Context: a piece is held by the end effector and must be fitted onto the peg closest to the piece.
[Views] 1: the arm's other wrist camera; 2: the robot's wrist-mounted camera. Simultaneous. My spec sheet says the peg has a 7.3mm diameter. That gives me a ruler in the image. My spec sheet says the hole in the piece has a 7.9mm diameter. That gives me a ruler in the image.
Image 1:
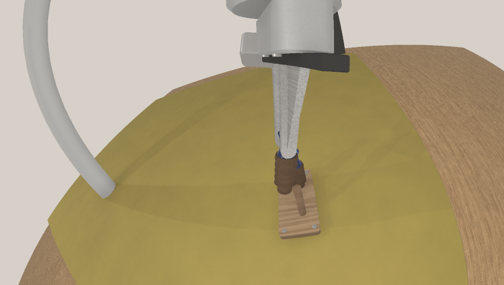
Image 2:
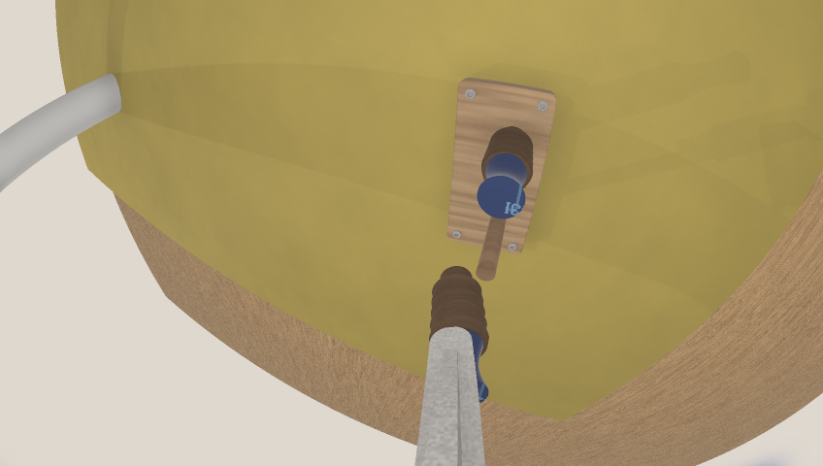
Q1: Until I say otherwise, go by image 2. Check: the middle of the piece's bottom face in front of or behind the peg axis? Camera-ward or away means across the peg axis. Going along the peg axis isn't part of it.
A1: Behind
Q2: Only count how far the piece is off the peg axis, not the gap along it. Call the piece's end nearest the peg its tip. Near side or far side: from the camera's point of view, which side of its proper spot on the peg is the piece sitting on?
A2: Far side
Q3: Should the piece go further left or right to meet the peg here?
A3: right
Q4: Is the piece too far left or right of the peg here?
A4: left
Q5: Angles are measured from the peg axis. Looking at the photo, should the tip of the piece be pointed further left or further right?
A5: It should be pointed further right.
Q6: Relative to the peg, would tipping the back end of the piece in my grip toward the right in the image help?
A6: No
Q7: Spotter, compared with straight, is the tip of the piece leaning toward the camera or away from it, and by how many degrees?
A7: Away from the camera, 13°
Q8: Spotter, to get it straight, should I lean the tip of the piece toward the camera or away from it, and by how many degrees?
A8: Toward the camera, 13°
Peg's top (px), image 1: (296, 187)
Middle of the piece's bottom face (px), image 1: (284, 190)
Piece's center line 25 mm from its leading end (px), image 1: (286, 164)
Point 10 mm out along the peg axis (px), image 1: (295, 180)
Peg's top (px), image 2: (485, 273)
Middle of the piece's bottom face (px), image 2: (456, 279)
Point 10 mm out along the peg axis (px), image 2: (480, 293)
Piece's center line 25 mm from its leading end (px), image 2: (458, 325)
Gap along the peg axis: 3.5 mm
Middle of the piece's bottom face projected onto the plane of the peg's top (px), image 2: (458, 273)
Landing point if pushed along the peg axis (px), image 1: (285, 192)
